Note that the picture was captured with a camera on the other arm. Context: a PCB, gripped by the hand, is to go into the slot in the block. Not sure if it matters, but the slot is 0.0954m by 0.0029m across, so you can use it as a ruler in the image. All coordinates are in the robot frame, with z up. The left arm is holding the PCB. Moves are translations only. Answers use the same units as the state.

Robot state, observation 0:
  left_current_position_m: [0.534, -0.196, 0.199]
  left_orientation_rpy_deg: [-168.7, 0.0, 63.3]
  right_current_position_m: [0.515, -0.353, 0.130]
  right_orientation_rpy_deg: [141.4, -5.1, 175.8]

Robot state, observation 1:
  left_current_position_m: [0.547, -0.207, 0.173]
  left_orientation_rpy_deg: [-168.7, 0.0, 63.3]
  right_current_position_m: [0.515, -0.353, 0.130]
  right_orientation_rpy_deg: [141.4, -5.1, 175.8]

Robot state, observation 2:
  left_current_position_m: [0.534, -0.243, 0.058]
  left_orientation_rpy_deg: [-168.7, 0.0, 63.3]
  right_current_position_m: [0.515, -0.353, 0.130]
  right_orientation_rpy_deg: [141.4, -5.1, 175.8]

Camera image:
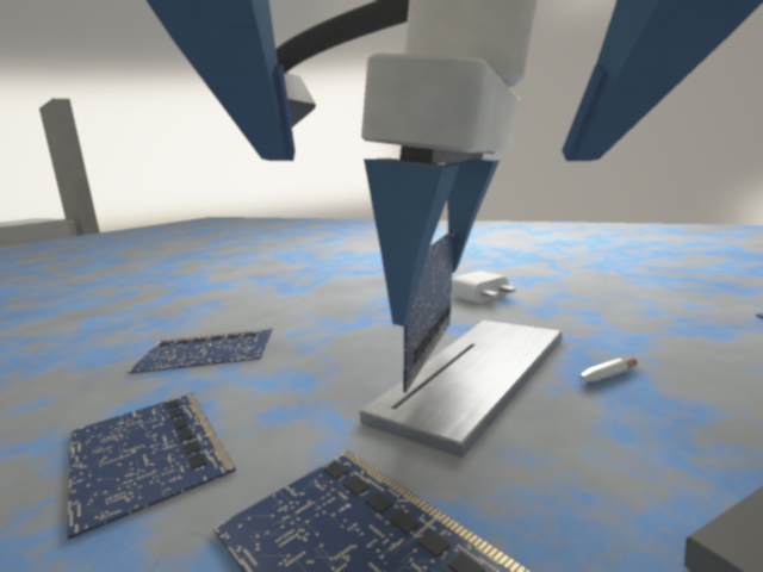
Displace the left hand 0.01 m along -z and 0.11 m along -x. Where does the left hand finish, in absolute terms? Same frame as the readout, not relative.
[0.424, -0.243, 0.048]

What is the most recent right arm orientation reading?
[141.4, -5.1, 175.8]
